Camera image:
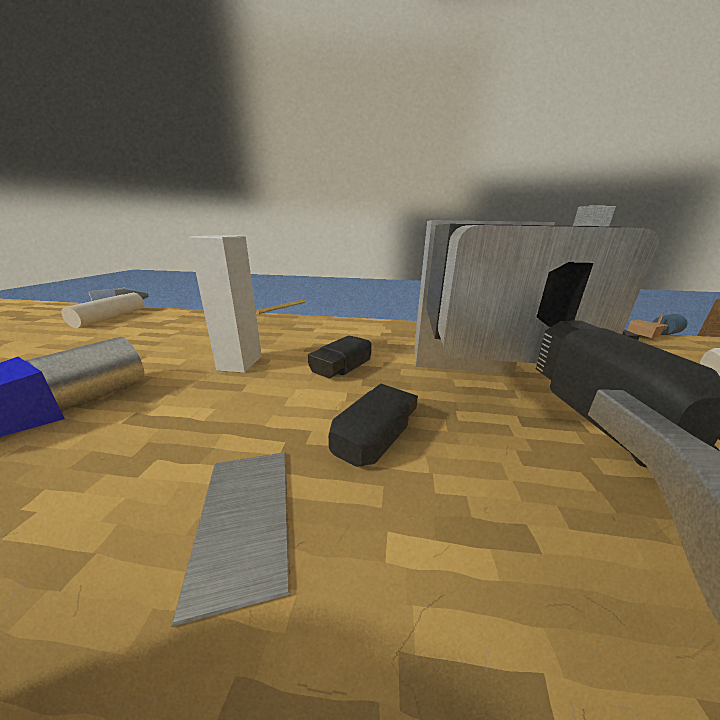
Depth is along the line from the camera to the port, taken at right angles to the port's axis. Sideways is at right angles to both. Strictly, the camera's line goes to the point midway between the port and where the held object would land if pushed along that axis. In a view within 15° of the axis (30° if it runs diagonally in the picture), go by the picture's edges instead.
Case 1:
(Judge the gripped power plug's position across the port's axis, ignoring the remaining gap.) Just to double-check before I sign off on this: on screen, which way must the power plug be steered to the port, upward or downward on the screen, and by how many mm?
Upward, 14 mm
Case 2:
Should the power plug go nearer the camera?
Yes
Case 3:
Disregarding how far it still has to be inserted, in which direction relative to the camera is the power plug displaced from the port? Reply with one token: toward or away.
away
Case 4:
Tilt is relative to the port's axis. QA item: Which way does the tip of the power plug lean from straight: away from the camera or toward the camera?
The tip leans 10° toward the camera.
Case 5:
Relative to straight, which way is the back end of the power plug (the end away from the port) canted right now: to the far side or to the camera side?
Far side
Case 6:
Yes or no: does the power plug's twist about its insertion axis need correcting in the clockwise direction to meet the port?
Yes
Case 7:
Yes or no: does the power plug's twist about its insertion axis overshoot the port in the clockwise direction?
No
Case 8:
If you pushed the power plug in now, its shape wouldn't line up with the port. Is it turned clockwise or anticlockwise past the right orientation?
It's turned anticlockwise past it.
